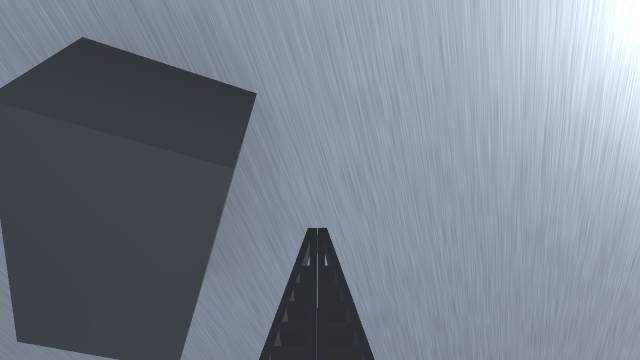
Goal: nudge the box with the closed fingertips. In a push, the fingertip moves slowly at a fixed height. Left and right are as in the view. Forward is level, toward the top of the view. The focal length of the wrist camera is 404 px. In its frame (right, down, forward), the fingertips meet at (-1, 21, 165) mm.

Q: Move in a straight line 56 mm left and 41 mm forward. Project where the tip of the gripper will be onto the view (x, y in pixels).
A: (155, 146)

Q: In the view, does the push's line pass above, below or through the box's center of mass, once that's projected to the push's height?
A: Above it

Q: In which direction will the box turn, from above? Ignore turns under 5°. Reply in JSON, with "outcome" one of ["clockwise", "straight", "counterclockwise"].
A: {"outcome": "counterclockwise"}

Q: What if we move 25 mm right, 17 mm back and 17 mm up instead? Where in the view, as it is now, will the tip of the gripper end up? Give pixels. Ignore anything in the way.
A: (380, 291)

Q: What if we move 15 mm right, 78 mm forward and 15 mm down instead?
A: (362, 24)

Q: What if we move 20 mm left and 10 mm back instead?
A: (269, 250)
